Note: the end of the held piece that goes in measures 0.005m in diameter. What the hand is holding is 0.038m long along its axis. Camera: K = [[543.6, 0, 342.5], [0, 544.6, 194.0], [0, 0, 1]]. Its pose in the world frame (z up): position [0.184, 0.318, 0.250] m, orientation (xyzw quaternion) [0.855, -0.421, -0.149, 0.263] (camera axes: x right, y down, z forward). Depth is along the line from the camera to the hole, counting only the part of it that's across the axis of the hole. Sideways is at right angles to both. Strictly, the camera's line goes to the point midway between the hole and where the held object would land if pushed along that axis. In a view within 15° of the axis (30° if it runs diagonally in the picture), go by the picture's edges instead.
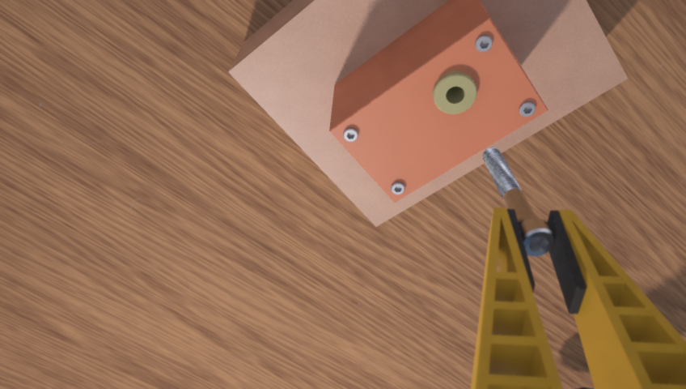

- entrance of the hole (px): (455,95)
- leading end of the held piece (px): (491,154)
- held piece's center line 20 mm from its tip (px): (512,195)
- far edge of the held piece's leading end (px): (493,161)
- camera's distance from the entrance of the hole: 18.9 cm
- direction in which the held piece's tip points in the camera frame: [-0.03, -0.56, 0.83]
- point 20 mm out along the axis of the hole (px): (464,123)
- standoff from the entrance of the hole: 0.0413 m
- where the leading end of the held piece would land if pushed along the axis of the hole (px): (467,90)

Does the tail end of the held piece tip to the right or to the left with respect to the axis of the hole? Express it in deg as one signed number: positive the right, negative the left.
+4

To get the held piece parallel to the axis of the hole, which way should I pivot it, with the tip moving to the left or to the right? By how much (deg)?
4° right

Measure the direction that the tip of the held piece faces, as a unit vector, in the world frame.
[-0.06, 0.04, -1.00]

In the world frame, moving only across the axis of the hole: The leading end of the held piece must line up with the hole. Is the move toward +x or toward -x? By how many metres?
0.0037 m -x

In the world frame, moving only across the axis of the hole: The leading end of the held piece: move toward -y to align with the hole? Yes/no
no

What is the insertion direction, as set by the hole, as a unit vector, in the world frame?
[0.00, 0.00, -1.00]
